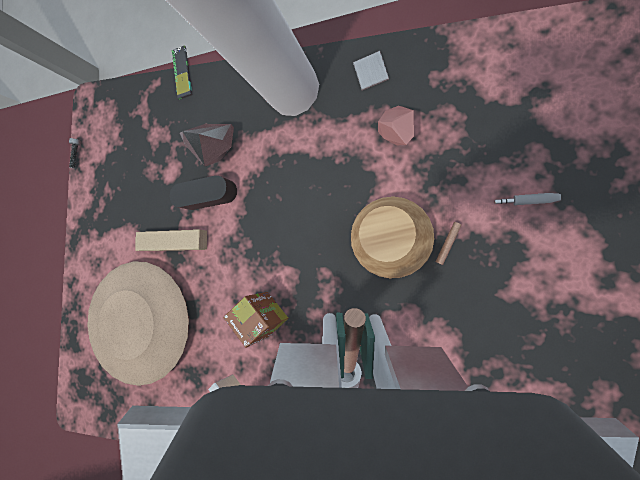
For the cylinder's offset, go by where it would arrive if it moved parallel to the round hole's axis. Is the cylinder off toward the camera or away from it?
toward
